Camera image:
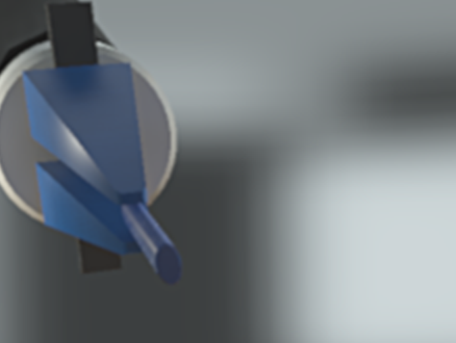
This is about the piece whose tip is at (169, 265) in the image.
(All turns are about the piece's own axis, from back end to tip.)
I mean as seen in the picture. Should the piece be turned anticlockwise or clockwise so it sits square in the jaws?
clockwise
